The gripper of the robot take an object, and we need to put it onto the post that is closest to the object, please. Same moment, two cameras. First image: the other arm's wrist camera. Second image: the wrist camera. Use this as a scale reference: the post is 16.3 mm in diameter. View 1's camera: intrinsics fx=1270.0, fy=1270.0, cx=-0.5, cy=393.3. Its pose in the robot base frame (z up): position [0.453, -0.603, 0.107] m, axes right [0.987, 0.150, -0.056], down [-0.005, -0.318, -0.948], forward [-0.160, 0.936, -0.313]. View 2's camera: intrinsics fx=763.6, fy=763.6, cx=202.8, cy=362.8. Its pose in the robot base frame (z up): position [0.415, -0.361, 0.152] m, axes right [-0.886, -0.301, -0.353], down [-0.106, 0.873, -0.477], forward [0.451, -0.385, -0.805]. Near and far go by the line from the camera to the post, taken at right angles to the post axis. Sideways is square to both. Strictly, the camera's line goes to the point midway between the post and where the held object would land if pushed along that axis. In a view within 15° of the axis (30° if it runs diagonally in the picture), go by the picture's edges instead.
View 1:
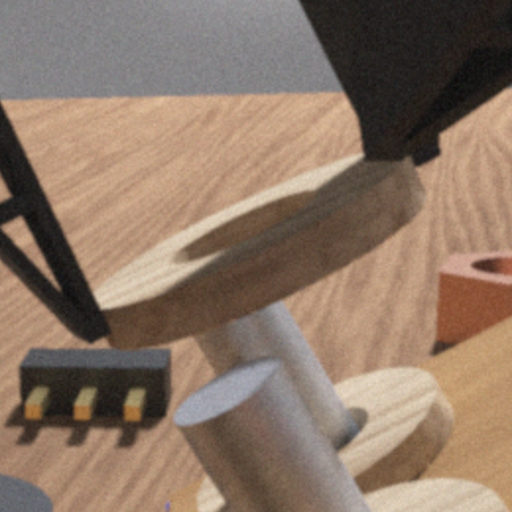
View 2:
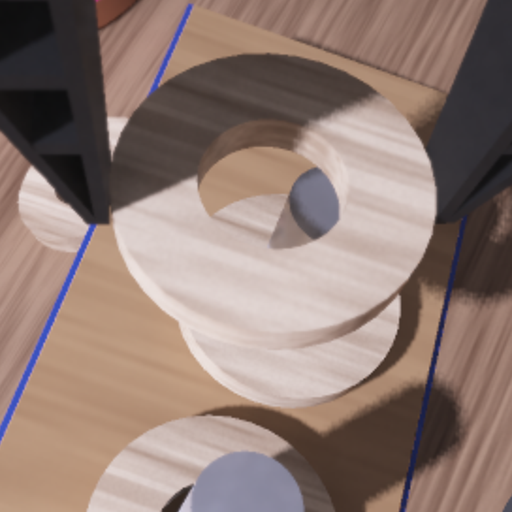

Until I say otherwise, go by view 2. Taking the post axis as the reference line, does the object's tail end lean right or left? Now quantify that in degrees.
Left, 5°

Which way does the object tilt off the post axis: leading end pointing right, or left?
Right

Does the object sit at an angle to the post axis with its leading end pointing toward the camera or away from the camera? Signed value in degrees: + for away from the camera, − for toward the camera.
2

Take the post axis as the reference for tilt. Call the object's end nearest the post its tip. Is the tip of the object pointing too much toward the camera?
No

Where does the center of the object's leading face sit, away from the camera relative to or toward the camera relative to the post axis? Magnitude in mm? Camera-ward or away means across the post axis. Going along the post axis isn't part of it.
Toward, 13 mm

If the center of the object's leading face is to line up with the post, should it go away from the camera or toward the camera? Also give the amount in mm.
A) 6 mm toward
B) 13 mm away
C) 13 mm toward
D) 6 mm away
B

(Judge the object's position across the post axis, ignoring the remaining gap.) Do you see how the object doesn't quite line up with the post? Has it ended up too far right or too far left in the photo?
It's ended up too far left.

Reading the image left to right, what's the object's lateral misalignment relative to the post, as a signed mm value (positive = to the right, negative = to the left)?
-10 mm
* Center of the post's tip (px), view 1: (226, 389)
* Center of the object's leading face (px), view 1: (261, 269)
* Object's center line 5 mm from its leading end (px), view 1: (246, 236)
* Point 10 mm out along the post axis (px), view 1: (188, 327)
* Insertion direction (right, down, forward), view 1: [0.54, 0.82, 0.19]
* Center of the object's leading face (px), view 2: (268, 206)
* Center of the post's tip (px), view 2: (336, 205)
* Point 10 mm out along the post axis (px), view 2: (355, 170)
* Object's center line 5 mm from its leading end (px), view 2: (272, 187)
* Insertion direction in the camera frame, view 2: [-0.13, 0.36, 0.92]
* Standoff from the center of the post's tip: 9 mm
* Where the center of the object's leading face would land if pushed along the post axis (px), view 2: (255, 239)
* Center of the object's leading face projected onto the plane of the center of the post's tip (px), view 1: (295, 326)
